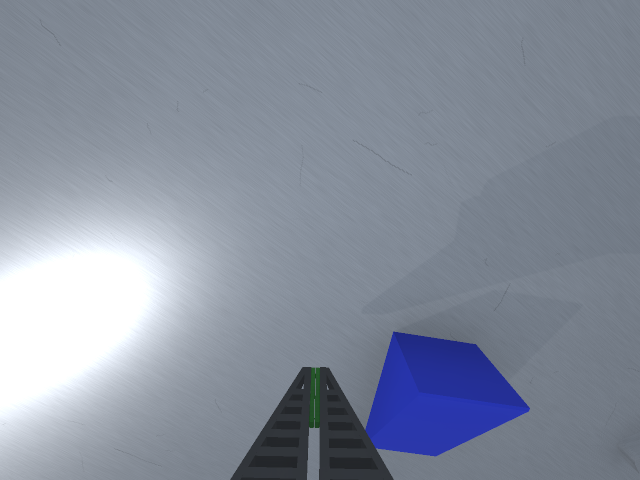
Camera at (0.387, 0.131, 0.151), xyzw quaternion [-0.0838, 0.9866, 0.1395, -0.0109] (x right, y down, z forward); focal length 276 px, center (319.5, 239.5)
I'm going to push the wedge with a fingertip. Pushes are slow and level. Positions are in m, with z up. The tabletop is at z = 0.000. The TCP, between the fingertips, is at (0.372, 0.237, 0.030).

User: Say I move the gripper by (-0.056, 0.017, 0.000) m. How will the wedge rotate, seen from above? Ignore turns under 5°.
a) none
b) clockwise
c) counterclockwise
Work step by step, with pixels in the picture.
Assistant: The push goes from (315, 370) to (410, 409).
In the picture, it goes mostly right.
The center of mass is at (430, 400). Projected to the push's height, it's at (439, 420).
The push's line passes through the center of mass.
Pushing right, through the center of mass, slides it with almost no turn.
Answer: a
